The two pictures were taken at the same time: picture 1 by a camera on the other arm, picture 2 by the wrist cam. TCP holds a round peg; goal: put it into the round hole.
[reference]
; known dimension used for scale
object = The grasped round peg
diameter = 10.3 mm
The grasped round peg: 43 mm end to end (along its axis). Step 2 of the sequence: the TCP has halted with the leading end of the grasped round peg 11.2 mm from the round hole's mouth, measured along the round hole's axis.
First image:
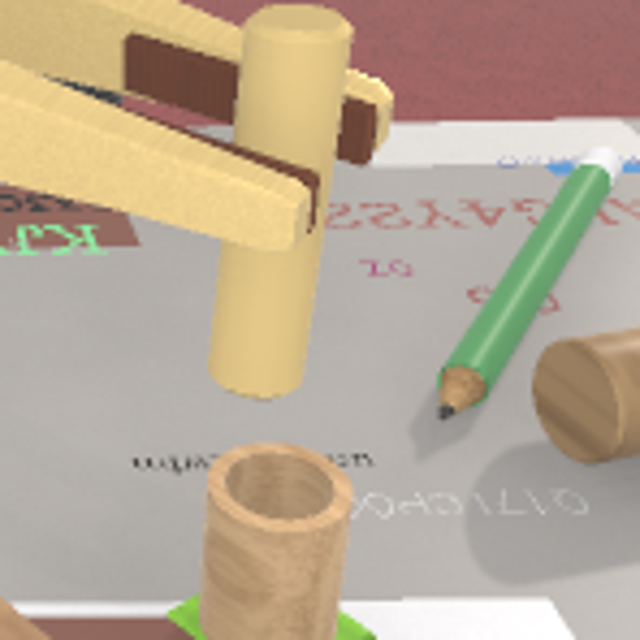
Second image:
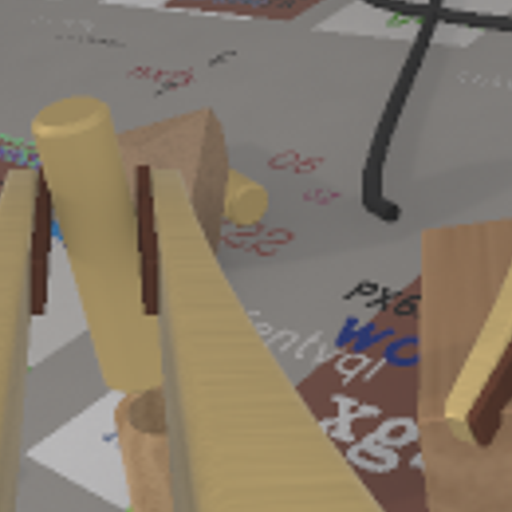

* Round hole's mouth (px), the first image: (279, 485)
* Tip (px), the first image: (253, 379)
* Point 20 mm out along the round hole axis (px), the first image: (292, 340)
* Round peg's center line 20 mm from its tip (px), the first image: (273, 221)
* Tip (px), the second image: (140, 375)
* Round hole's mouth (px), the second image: (166, 410)
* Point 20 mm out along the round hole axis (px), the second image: (148, 303)
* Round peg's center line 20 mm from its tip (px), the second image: (108, 260)
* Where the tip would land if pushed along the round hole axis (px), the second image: (150, 434)
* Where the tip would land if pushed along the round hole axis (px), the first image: (247, 457)
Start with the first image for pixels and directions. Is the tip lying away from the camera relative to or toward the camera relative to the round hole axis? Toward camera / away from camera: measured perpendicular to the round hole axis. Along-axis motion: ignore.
Away
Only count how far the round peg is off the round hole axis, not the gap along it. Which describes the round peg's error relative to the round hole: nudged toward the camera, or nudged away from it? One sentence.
It's nudged away from the camera.
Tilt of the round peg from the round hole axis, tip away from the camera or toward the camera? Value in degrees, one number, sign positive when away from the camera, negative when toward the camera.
-4
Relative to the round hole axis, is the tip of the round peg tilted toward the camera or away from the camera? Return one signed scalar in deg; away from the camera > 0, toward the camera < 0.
-4
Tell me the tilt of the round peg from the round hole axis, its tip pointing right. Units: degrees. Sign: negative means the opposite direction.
-2
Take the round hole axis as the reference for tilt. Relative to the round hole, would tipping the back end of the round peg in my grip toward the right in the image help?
No
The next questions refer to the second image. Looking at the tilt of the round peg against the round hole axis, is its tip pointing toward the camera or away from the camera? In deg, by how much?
1 degree toward
